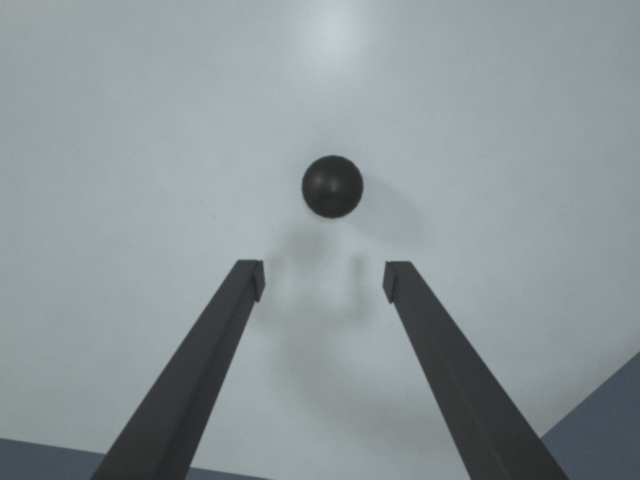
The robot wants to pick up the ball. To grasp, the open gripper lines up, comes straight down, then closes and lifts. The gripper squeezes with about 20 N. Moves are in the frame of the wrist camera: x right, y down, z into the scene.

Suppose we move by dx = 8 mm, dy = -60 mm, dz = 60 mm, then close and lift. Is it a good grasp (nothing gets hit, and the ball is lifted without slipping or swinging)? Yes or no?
Yes

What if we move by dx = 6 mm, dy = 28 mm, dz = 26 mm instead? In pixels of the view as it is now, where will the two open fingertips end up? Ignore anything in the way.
(282, 308) and (382, 309)

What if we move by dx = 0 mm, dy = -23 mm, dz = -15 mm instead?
(257, 229) and (391, 230)
